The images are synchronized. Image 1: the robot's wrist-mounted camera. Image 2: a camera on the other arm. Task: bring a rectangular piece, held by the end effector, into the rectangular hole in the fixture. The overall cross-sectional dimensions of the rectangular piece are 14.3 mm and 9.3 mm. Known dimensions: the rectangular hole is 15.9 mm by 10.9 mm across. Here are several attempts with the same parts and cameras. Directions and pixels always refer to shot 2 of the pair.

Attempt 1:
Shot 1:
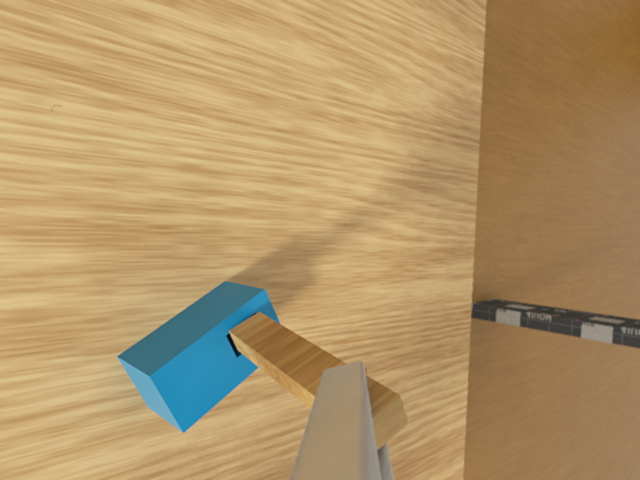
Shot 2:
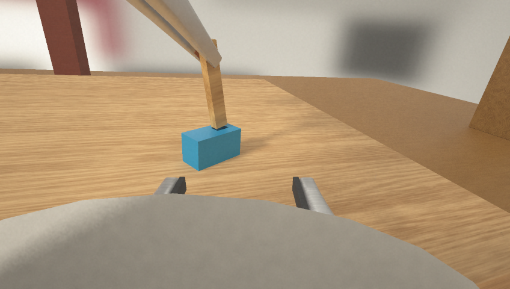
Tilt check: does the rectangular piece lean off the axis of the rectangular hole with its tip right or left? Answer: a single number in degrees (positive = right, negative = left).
8.2
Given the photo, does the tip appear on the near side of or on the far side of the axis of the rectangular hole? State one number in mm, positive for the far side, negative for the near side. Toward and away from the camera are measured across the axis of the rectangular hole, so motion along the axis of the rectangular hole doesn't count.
2
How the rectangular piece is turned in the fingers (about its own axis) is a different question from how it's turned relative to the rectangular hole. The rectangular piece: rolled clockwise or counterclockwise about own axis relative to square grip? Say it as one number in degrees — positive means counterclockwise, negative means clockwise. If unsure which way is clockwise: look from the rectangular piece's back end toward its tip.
0.0
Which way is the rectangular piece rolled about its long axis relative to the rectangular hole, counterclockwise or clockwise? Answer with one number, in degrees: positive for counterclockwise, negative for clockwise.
-1.5
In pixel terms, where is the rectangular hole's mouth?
(219, 127)
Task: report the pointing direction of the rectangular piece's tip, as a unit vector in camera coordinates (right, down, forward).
[0.05, 0.85, 0.53]

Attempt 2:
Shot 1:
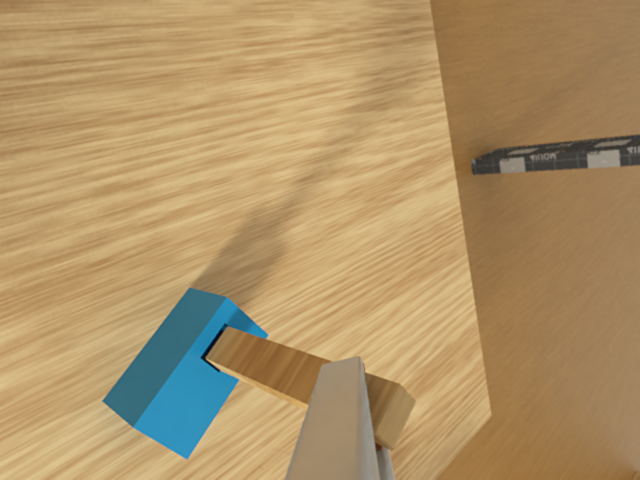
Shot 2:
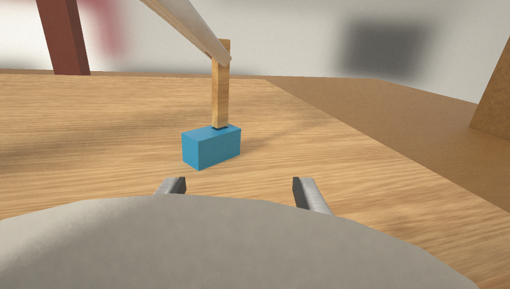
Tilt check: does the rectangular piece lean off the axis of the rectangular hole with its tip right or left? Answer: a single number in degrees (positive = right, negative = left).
0.0
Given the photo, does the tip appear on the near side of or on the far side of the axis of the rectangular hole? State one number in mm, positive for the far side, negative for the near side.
0
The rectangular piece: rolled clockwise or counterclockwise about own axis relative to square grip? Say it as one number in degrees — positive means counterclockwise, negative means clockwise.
21.6
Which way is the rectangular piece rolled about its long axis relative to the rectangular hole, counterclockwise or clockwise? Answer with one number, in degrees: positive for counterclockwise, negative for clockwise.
0.0
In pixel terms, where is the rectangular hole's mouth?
(219, 127)
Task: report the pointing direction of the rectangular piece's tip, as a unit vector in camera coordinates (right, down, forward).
[-0.07, 0.91, 0.41]

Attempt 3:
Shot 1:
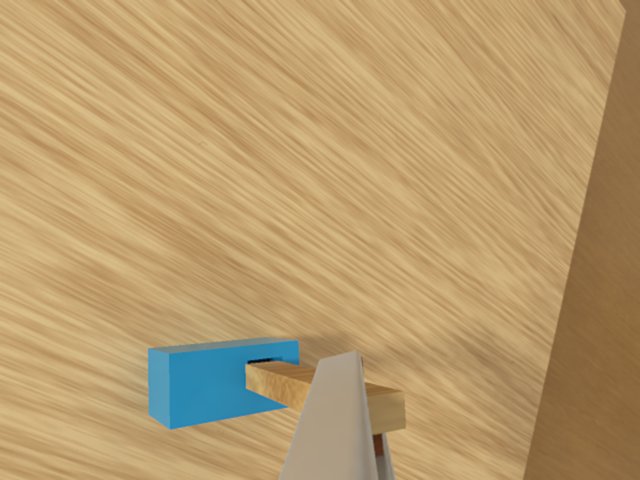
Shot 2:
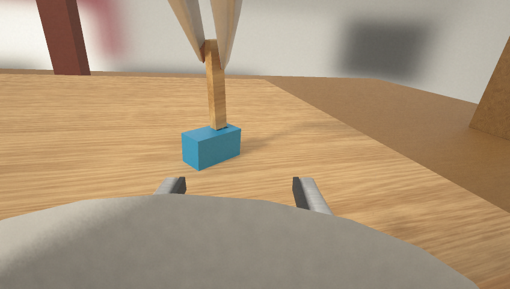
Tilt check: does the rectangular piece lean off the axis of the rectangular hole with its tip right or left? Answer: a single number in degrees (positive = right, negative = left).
3.8
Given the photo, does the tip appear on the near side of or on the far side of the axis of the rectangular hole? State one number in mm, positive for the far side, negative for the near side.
-2
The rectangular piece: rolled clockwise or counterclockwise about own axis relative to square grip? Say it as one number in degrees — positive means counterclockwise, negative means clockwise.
-28.6
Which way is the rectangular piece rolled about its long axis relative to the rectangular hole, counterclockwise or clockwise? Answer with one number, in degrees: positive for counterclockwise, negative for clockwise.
-0.6
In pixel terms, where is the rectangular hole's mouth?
(219, 127)
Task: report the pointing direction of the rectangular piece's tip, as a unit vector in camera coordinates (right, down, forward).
[-0.01, 0.88, 0.47]

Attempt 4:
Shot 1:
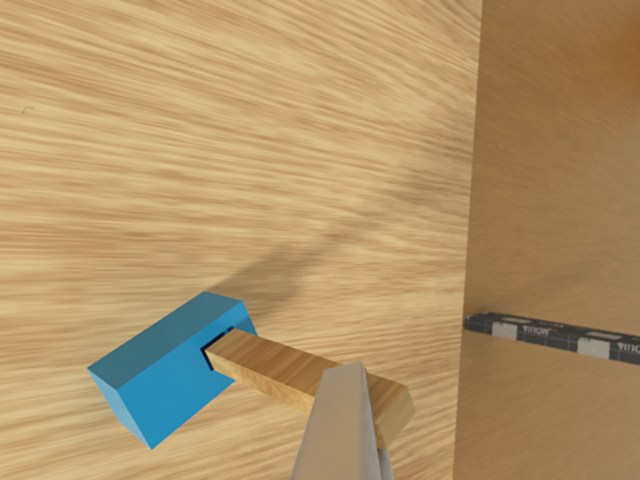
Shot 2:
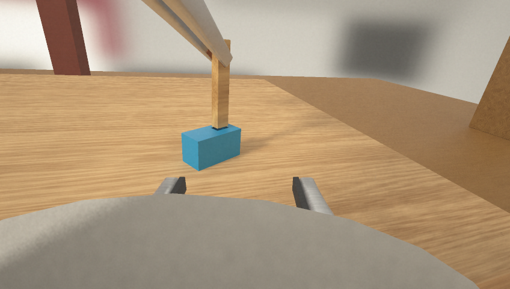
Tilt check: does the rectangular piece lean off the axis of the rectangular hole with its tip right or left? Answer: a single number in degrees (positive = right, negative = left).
0.0
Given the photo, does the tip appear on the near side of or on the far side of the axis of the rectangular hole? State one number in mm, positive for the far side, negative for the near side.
0
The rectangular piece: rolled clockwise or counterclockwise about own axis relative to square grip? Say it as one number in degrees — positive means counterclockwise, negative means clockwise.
0.0
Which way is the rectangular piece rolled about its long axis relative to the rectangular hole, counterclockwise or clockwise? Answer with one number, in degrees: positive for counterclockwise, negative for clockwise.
0.0
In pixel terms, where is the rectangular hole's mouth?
(219, 127)
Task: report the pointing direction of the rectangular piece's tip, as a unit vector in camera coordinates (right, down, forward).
[-0.07, 0.91, 0.41]

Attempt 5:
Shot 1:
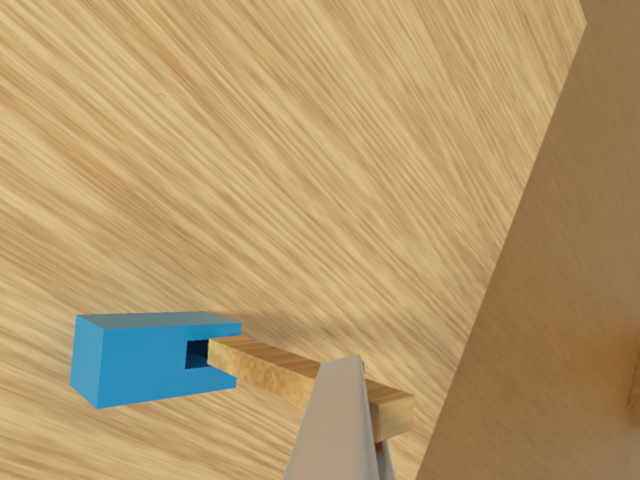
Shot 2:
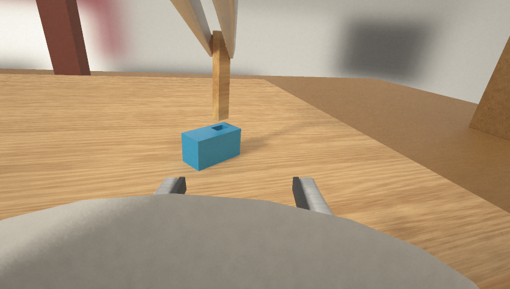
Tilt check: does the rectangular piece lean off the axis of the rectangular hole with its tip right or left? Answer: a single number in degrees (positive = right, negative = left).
0.0
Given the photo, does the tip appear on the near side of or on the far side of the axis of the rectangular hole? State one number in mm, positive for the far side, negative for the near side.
5
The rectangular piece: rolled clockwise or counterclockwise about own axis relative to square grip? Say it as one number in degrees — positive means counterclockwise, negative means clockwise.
-30.3
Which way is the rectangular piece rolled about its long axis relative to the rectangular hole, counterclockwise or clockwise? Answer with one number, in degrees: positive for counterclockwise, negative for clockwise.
1.8
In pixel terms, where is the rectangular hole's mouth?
(219, 127)
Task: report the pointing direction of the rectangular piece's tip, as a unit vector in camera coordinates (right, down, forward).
[-0.07, 0.91, 0.41]
